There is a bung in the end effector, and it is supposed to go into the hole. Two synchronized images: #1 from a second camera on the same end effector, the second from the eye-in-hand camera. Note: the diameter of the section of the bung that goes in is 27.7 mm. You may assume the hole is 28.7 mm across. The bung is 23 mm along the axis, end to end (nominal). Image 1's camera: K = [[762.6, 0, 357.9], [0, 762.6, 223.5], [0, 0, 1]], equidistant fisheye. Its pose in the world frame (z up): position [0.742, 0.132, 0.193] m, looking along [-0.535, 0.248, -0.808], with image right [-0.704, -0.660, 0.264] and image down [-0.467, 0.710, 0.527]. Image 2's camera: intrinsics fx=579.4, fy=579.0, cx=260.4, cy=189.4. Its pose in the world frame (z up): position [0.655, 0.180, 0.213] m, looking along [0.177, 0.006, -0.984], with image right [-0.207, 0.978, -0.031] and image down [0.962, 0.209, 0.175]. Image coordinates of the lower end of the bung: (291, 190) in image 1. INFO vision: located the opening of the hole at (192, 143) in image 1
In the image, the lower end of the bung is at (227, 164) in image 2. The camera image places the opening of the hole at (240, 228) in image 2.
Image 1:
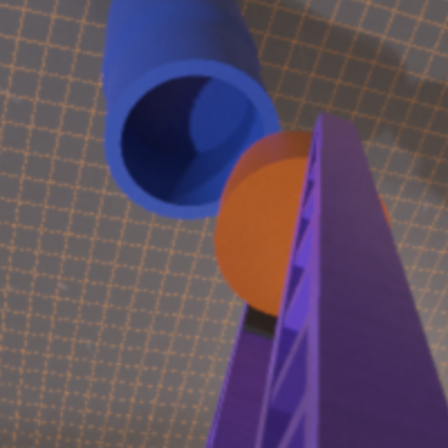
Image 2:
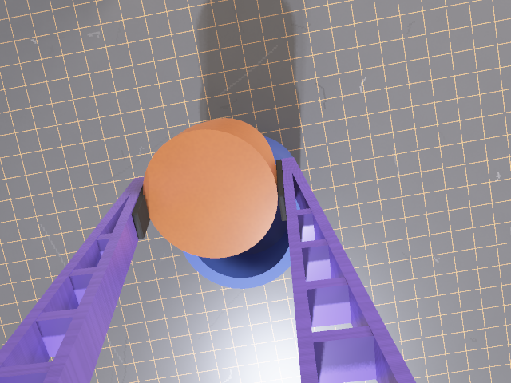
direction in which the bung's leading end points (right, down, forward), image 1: [-0.16, -0.41, 0.90]
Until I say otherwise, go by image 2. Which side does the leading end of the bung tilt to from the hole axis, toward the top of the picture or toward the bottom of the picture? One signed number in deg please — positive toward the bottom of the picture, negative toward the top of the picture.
-9
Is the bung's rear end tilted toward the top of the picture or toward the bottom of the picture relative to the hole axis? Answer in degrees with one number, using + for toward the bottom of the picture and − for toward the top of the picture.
9
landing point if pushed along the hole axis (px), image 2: (230, 159)
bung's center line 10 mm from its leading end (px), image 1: (296, 210)
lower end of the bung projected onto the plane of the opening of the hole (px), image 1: (282, 165)
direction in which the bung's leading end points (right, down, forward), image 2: [0.11, -0.33, 0.94]
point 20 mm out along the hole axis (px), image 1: (201, 193)
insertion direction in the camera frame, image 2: [0.03, -0.17, 0.98]
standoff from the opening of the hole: 10.1 mm
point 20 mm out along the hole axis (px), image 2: (234, 248)
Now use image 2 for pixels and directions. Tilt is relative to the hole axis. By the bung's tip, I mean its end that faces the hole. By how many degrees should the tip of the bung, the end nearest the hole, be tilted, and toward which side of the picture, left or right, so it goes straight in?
5° to the left
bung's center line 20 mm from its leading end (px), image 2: (212, 191)
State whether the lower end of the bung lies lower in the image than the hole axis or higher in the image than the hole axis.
higher
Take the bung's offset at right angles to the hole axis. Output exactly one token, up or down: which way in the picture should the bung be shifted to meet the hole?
down
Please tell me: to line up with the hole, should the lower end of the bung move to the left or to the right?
right
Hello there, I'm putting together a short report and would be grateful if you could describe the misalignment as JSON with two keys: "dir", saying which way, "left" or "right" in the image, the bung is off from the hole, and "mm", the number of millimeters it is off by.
{"dir": "left", "mm": 2.5}
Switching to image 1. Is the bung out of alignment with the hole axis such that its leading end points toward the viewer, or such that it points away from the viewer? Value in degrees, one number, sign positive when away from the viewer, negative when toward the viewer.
10
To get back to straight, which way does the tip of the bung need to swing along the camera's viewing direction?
Toward the camera
